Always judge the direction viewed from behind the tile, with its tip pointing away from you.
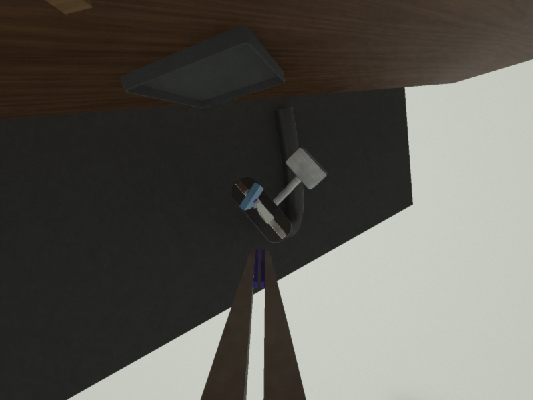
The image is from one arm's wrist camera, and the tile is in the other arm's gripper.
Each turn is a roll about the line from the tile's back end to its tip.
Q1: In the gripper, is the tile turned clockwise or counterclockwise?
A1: clockwise
